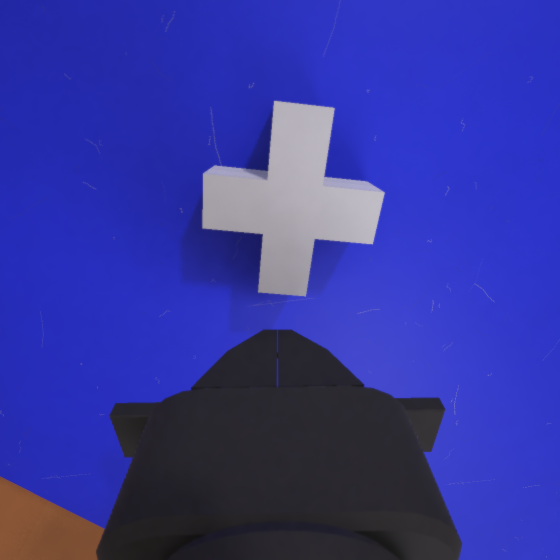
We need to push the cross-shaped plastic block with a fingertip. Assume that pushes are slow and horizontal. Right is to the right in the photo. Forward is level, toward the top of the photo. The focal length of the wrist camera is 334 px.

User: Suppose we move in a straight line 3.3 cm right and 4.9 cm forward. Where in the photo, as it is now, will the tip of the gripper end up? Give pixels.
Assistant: (353, 237)

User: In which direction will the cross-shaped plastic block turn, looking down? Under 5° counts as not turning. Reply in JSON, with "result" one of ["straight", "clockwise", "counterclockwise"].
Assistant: {"result": "counterclockwise"}

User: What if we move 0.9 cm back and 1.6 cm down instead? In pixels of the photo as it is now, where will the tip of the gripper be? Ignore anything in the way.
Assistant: (277, 330)
